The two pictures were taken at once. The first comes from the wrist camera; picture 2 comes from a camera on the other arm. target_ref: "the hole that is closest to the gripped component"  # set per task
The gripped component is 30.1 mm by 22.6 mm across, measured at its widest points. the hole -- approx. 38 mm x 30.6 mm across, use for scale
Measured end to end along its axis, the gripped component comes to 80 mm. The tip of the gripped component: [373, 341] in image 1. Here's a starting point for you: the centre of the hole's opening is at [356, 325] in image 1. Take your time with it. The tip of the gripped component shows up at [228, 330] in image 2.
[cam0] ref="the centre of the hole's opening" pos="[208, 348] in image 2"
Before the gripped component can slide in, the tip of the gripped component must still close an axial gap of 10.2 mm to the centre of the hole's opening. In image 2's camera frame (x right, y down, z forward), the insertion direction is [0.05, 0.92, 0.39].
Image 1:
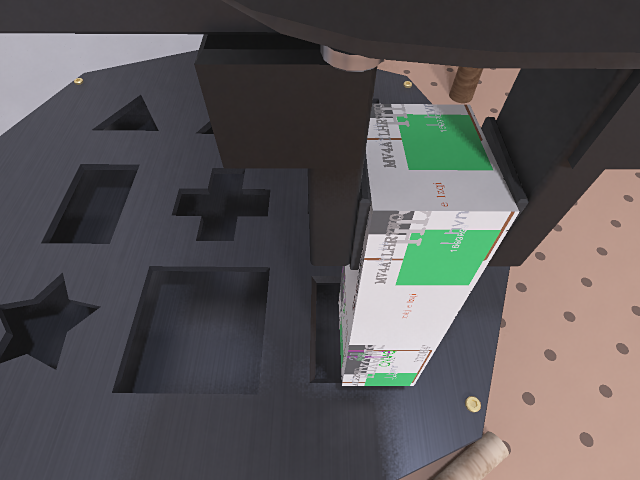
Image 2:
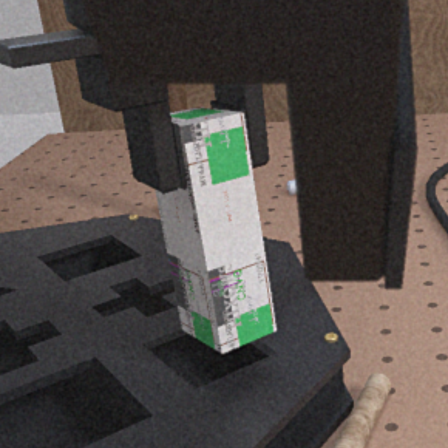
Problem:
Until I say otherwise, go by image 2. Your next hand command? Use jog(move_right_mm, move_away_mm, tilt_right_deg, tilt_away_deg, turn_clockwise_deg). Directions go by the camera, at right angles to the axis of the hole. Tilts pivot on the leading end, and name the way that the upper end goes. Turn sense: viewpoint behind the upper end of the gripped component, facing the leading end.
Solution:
jog(-8.2, 6.7, 2, -5, 1)
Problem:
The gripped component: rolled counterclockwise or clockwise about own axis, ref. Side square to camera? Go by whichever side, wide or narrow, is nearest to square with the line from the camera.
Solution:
counterclockwise
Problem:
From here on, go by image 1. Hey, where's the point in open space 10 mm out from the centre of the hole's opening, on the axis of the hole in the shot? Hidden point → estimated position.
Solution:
[358, 314]
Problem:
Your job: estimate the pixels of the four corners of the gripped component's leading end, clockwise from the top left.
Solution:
[338, 302], [400, 302], [413, 386], [341, 385]
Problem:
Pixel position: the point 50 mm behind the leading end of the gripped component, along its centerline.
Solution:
[399, 251]
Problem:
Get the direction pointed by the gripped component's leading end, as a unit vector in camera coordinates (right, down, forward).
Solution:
[-0.01, 0.63, 0.77]
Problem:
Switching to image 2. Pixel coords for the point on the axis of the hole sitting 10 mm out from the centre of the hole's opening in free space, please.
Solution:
[205, 325]
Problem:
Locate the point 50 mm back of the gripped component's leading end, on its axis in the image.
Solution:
[206, 200]
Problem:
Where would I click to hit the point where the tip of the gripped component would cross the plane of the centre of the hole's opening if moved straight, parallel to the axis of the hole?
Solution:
[231, 353]
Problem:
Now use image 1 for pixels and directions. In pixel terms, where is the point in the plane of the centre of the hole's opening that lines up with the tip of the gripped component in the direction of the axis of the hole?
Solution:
[369, 350]
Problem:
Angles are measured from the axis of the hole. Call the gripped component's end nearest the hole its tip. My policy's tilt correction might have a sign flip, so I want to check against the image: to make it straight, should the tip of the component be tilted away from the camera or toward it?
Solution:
The tip should be tilted away from the camera.
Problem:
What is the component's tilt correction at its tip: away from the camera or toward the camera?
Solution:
The tip needs 5° away from the camera.
